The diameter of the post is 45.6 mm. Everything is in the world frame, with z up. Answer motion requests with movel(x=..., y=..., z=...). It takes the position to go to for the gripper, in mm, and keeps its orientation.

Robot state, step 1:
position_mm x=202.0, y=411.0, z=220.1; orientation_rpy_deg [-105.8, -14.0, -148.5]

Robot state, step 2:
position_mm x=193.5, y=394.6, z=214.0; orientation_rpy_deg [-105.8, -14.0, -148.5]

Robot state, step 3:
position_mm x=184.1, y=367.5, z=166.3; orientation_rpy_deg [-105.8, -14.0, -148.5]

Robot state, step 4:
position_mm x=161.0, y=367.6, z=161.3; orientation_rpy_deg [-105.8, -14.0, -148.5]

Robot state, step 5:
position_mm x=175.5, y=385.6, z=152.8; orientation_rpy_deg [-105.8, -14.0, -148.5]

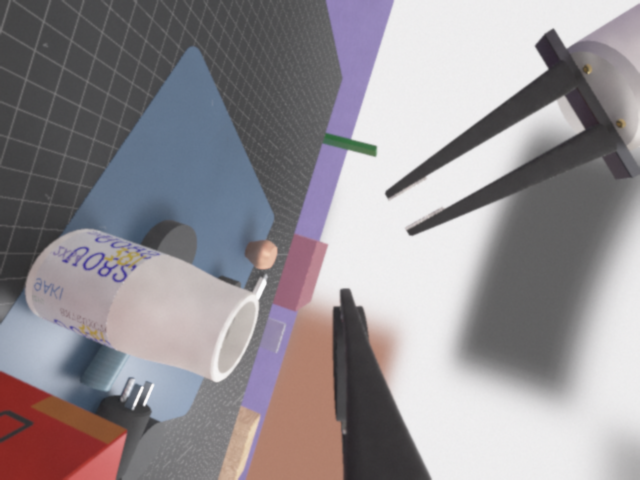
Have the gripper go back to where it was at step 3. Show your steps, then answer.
Now at x=175.5, y=385.6, z=152.8
Move by x=8.6, y=-18.1, z=13.5
x: 175.5 + 8.6 = 184.1
y: 385.6 - 18.1 = 367.5
z: 152.8 + 13.5 = 166.3
Answer: movel(x=184.1, y=367.5, z=166.3)
